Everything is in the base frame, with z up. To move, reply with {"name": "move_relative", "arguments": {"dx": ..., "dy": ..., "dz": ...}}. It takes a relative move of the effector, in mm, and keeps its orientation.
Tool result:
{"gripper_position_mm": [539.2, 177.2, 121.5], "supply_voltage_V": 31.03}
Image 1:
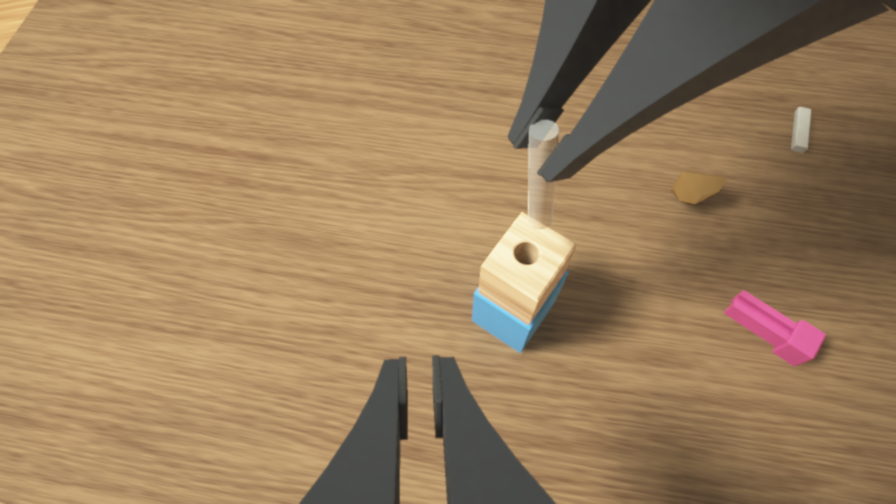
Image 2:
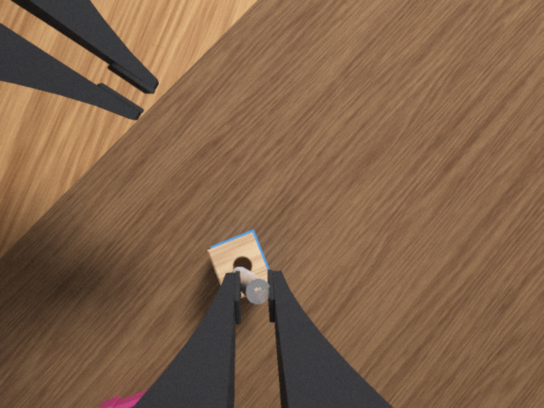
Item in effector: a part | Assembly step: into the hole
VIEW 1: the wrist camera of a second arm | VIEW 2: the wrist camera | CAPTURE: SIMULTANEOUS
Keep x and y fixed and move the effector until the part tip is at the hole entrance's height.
{"name": "move_relative", "arguments": {"dx": 0.0, "dy": 0.0, "dz": -25.1}}
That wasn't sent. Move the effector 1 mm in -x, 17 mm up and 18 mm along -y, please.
{"name": "move_relative", "arguments": {"dx": -1.0, "dy": -18.0, "dz": 17.0}}
